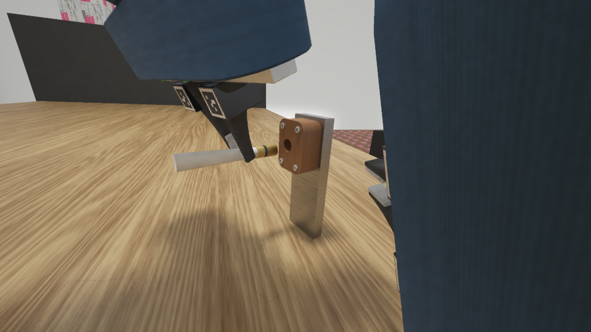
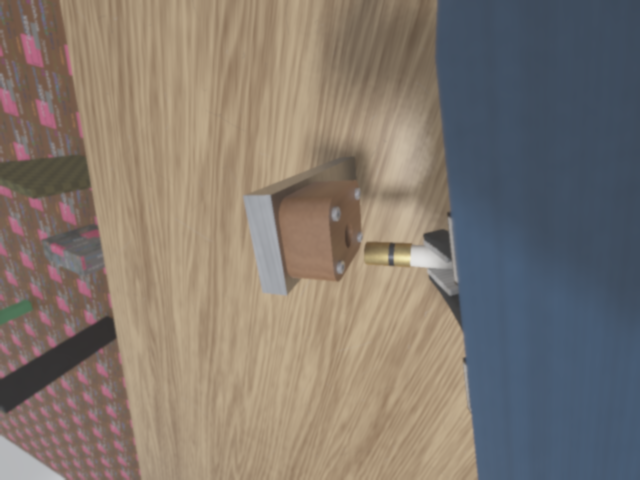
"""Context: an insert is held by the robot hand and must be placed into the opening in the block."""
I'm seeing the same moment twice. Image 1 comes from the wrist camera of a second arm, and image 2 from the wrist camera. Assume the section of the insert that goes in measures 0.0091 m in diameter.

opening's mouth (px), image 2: (348, 234)
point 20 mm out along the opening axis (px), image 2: (404, 236)
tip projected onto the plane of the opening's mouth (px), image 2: (353, 252)
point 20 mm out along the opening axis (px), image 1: (264, 148)

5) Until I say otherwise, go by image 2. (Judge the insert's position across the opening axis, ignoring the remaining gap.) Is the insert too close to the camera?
No.
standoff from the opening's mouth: 5.0 mm
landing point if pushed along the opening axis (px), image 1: (280, 149)
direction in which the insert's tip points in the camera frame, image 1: [0.79, -0.16, 0.59]
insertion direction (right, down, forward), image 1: [0.79, -0.16, 0.59]
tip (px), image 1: (274, 149)
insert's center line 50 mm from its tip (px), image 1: (209, 158)
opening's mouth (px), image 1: (287, 145)

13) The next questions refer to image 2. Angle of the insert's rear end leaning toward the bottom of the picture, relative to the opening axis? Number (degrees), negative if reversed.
0.0
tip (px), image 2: (366, 252)

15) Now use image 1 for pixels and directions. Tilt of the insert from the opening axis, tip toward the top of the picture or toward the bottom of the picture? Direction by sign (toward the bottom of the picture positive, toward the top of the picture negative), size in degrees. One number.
0.0
